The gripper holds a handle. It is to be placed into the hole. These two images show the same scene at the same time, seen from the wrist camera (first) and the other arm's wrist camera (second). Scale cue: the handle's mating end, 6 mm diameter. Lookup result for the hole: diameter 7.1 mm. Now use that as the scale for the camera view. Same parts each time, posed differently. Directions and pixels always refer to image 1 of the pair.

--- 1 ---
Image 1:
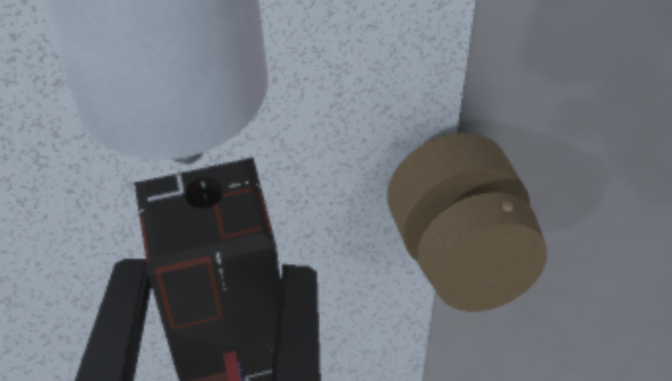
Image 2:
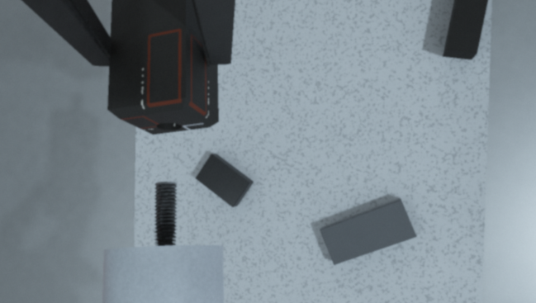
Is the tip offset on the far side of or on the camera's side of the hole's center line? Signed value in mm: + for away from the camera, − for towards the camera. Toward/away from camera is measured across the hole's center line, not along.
-4
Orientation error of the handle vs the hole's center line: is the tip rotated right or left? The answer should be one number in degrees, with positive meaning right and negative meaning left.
0
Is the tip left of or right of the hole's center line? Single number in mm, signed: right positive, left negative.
-2
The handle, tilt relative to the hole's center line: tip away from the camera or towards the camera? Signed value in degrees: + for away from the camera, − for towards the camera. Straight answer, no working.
1
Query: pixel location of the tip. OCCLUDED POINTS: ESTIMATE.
x=186, y=152
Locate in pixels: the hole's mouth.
x=203, y=192
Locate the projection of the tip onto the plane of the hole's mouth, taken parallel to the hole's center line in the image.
x=199, y=212
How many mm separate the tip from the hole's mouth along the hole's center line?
17 mm

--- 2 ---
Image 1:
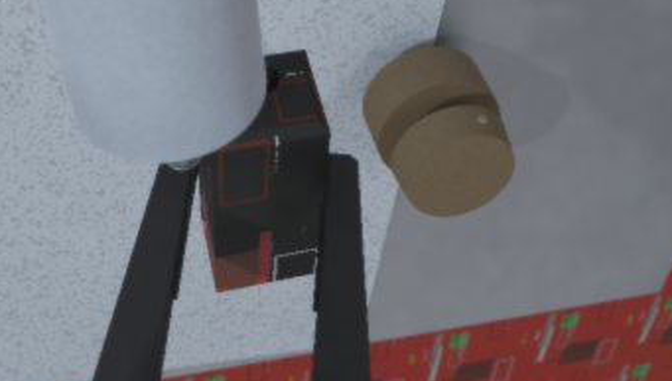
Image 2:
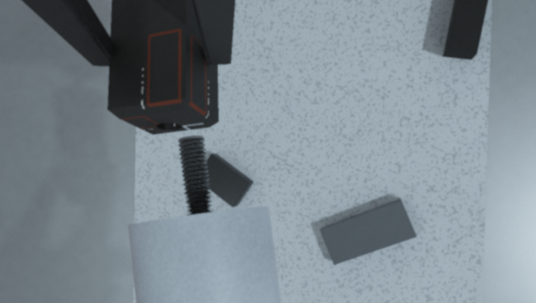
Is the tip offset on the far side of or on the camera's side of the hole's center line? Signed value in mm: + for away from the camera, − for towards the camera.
-25
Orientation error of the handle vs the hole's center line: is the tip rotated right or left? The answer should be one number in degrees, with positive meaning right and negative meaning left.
5
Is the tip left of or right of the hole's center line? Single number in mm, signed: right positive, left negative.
-14
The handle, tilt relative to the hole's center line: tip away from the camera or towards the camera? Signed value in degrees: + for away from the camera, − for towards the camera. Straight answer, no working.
-6
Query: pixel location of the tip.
x=184, y=157
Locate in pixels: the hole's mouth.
x=261, y=79
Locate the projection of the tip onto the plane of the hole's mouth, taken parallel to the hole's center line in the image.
x=186, y=193
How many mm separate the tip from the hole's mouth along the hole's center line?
11 mm

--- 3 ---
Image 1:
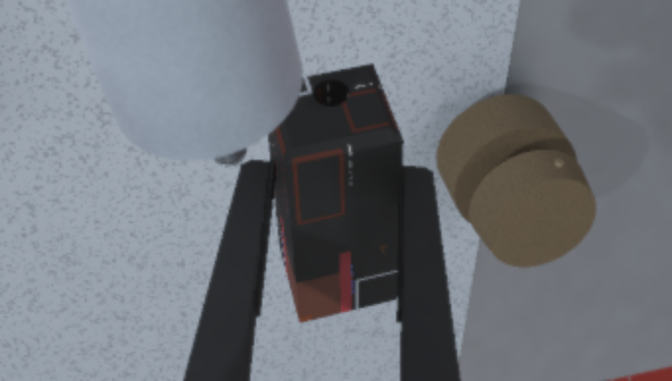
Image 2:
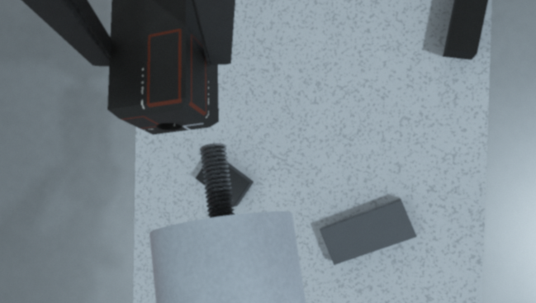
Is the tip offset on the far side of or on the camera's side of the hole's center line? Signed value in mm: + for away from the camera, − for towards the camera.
-24
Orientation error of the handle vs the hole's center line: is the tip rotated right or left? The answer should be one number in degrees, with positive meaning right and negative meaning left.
6
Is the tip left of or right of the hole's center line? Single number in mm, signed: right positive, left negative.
-19
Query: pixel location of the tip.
x=230, y=153
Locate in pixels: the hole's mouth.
x=331, y=92
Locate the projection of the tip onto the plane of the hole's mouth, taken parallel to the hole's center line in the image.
x=237, y=201
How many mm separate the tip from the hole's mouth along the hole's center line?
13 mm

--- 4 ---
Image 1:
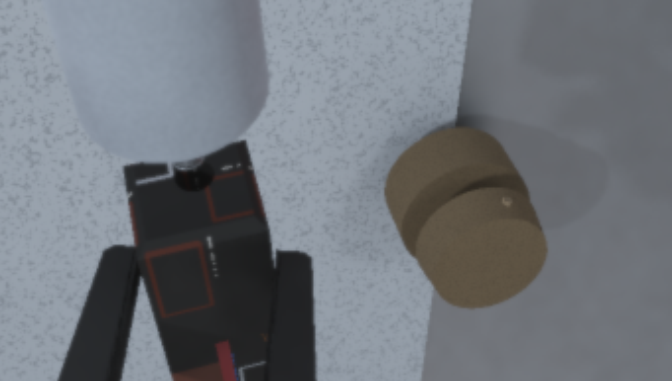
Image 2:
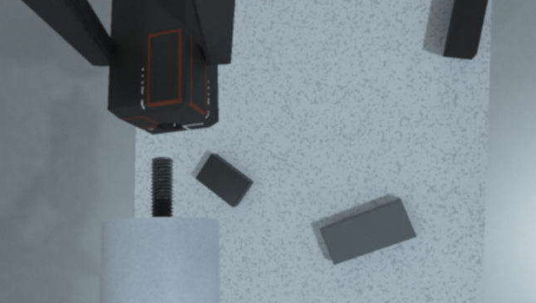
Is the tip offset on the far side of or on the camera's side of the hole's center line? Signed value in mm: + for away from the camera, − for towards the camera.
-4
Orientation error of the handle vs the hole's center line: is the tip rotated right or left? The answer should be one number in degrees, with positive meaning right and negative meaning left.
0
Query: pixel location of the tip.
x=187, y=157
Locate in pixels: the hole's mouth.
x=194, y=175
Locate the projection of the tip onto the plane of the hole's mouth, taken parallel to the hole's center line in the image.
x=195, y=195
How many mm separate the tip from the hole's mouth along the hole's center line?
11 mm

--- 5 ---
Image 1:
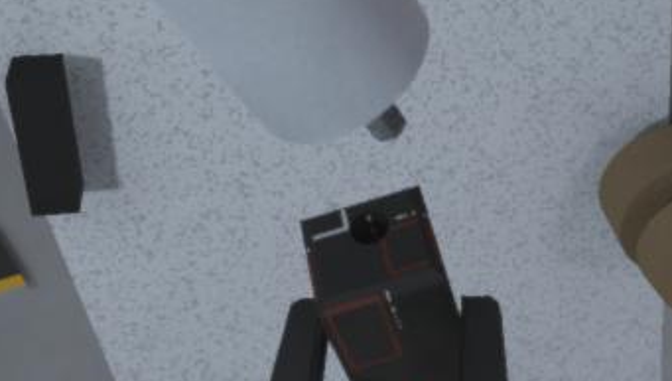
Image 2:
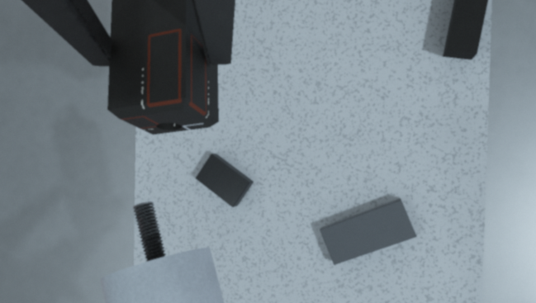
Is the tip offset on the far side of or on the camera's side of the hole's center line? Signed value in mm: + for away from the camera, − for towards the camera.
1
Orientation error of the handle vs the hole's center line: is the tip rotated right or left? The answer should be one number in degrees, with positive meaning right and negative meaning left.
14
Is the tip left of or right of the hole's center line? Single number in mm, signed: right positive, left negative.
9
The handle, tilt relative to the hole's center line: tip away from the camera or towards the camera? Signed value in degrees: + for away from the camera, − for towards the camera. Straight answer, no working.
-4
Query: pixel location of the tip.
x=390, y=128
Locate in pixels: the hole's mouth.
x=369, y=227
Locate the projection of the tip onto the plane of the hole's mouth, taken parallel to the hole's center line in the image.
x=415, y=206
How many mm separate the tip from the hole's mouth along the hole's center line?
22 mm

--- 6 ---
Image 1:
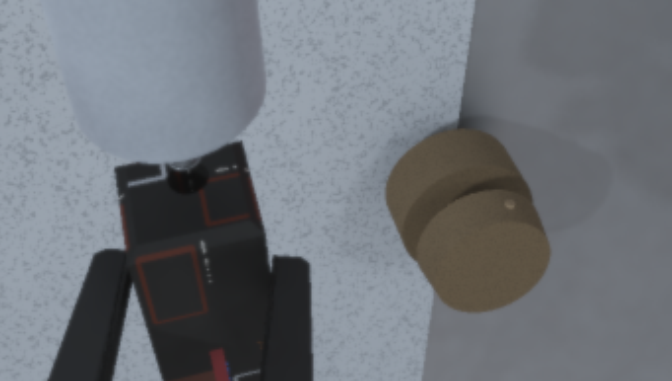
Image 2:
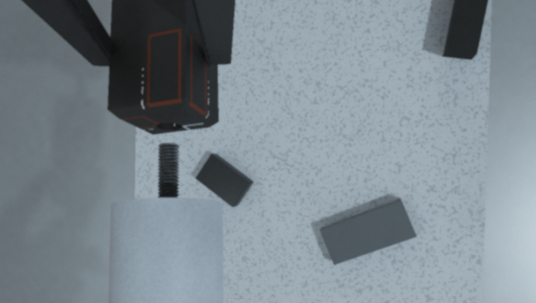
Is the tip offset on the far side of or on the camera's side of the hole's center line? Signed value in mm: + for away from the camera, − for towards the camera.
0
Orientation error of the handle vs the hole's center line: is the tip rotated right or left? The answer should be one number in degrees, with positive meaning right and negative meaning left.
0
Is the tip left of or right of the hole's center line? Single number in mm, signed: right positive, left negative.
0
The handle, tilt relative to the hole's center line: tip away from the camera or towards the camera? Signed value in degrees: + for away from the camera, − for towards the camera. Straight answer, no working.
0
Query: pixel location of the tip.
x=184, y=157
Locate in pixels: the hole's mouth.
x=188, y=177
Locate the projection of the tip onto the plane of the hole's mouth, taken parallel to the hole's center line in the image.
x=188, y=177
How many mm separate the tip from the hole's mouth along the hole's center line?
5 mm
